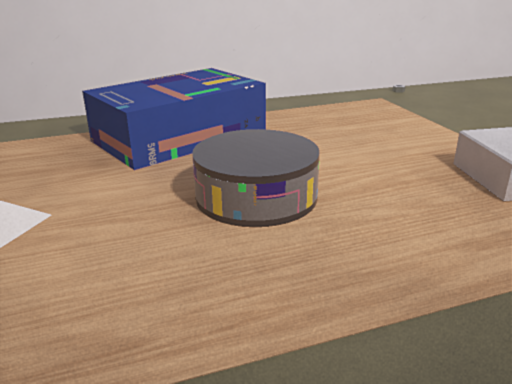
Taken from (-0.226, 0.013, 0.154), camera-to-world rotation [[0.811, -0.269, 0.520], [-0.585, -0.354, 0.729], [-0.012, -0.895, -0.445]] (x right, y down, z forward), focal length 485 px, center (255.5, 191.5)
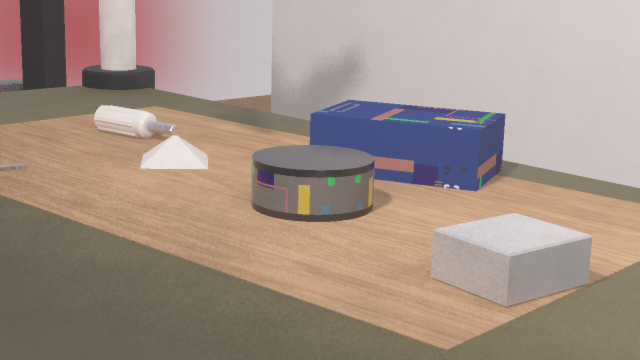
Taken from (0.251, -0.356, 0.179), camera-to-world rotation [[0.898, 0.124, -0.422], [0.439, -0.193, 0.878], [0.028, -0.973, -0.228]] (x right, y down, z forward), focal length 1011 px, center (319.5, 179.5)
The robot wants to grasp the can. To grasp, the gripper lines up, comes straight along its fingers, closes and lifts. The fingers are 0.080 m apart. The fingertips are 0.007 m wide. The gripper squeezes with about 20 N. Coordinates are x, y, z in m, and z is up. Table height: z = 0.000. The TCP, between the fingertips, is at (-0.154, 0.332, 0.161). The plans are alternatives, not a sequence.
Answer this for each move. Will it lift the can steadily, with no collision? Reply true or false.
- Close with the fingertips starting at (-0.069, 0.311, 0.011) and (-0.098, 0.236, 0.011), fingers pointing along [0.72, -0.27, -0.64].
false
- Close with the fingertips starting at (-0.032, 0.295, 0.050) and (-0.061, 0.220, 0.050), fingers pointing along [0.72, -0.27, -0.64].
false
